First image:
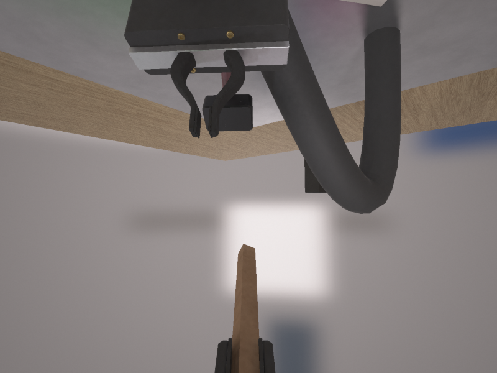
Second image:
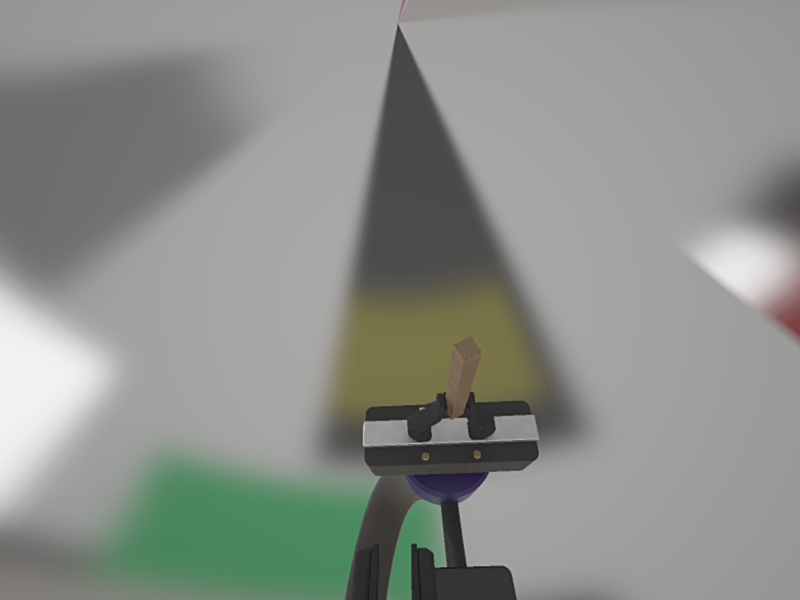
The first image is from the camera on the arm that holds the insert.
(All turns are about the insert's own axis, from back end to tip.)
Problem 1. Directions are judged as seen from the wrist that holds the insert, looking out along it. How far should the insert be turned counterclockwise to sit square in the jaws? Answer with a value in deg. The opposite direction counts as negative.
25
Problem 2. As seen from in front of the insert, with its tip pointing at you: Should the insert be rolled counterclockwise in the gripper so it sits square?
No
